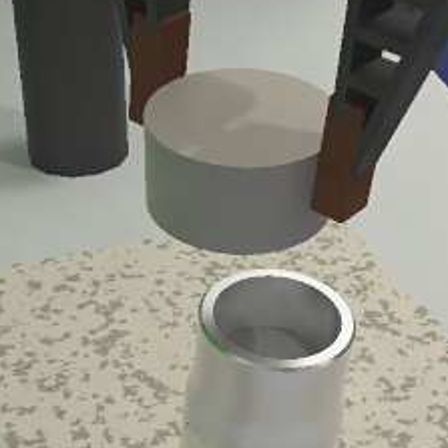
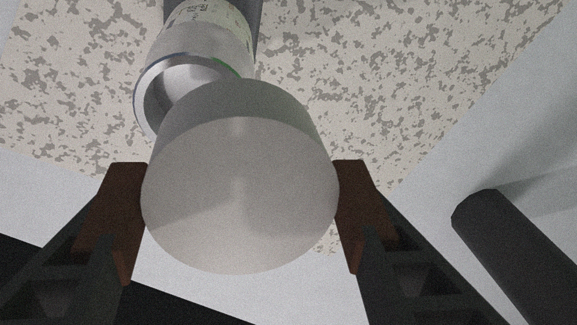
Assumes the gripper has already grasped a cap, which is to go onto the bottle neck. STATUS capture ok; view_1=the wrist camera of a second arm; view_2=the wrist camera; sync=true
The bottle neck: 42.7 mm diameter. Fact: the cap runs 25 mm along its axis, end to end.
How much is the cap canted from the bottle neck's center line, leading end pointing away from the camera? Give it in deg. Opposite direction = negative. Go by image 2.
3
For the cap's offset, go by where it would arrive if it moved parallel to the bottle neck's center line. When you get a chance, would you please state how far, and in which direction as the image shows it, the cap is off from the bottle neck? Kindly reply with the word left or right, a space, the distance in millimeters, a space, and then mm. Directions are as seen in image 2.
right 16.1 mm
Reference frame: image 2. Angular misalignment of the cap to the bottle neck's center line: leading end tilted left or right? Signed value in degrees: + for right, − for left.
-2
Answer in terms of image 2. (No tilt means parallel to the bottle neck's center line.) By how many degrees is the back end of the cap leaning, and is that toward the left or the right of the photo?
2°, toward the right.
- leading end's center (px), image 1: (239, 199)
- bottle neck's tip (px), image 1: (277, 315)
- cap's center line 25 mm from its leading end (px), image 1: (243, 114)
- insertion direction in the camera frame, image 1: [-0.08, 0.79, 0.61]
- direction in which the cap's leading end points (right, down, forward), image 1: [-0.03, 0.78, 0.62]
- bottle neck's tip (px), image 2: (194, 111)
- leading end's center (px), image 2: (239, 154)
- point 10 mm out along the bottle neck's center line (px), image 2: (191, 124)
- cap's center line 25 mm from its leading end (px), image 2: (243, 206)
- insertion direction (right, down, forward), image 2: [-0.11, -0.56, 0.82]
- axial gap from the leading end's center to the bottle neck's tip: 29.8 mm
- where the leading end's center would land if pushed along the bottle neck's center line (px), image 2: (239, 110)
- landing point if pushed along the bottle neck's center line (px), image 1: (229, 289)
